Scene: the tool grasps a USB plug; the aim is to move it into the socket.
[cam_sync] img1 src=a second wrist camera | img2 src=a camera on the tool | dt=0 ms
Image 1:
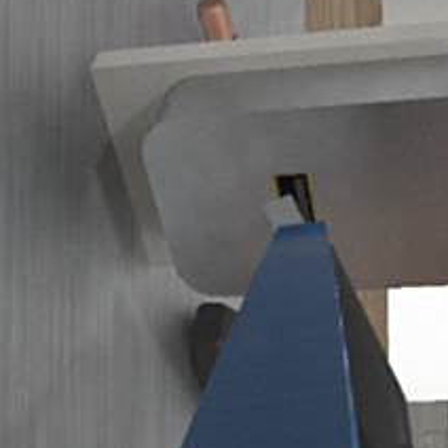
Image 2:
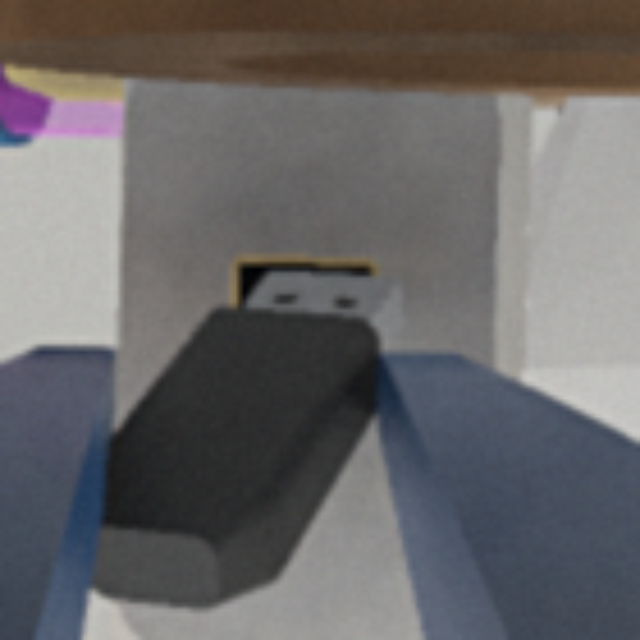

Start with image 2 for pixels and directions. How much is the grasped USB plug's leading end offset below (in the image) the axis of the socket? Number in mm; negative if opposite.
0
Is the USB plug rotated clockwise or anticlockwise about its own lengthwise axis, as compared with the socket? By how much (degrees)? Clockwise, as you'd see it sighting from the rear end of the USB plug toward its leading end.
anticlockwise, 1°
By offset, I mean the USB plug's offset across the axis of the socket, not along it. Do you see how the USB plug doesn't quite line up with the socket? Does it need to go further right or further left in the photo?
It needs to go further left.
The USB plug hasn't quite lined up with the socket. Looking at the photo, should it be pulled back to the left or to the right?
It should be pulled back to the left.
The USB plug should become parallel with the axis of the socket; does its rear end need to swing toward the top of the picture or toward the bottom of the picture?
up
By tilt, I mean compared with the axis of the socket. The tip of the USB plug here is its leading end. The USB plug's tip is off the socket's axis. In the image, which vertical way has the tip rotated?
Up
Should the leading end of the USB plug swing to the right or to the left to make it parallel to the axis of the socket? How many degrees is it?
left, 12°
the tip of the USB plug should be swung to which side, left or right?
left
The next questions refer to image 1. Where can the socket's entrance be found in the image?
x=297, y=207
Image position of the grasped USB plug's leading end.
x=283, y=226
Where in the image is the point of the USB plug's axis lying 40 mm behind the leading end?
x=377, y=436
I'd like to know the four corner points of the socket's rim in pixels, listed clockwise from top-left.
x=274, y=175, x=306, y=172, x=318, y=239, x=287, y=241
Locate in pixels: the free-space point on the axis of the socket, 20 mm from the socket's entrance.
x=279, y=285
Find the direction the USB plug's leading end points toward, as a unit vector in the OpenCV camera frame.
[-0.32, -0.72, 0.61]
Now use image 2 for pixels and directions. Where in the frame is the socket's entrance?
x=304, y=290
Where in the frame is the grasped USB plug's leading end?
x=336, y=296
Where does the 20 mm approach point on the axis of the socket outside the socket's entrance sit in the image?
x=280, y=300
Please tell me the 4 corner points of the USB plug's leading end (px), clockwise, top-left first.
x=269, y=269, x=401, y=276, x=404, y=324, x=273, y=315
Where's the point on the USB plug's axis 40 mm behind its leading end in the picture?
x=176, y=530
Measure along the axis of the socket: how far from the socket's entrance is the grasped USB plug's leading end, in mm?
11 mm
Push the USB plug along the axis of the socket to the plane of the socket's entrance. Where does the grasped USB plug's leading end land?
x=347, y=291
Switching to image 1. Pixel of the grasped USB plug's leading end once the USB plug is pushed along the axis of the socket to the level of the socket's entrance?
x=292, y=187
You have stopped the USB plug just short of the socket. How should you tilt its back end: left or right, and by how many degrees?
Left, 26°
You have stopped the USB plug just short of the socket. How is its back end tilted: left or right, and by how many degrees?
Right, 26°
